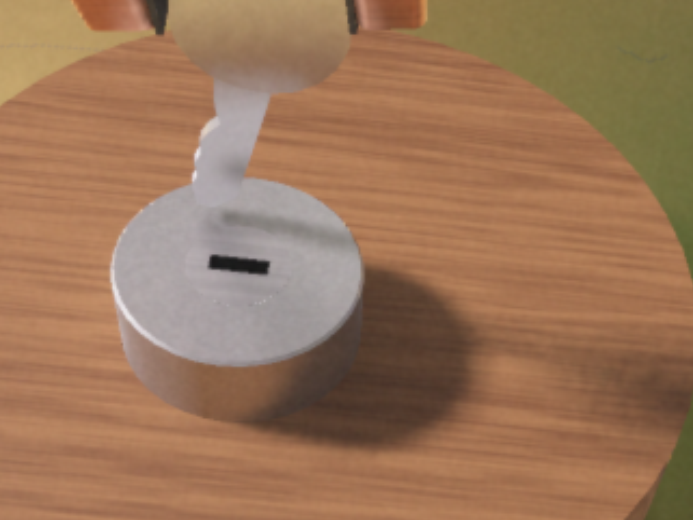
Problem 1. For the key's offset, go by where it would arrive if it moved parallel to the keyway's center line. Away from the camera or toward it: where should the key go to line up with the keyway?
Toward it
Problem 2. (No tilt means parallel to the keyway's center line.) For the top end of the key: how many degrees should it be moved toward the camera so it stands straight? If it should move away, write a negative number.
-5°
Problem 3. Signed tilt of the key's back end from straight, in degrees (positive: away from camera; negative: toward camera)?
-5°
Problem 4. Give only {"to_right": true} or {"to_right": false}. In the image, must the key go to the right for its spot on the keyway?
{"to_right": true}
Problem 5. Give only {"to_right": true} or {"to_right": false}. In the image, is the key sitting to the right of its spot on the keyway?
{"to_right": false}
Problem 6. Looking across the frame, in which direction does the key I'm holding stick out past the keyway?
To the left.
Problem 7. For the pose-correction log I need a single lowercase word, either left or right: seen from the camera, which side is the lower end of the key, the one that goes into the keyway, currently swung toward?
left
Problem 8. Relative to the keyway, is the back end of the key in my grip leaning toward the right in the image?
Yes
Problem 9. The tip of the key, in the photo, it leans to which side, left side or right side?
left
